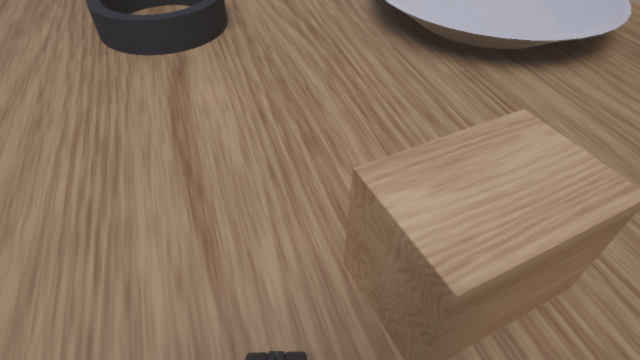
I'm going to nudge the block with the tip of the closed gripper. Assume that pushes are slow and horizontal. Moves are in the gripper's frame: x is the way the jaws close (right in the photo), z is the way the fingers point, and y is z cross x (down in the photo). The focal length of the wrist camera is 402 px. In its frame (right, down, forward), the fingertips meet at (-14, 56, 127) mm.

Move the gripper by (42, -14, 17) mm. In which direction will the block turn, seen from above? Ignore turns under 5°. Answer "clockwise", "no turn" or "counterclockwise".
no turn
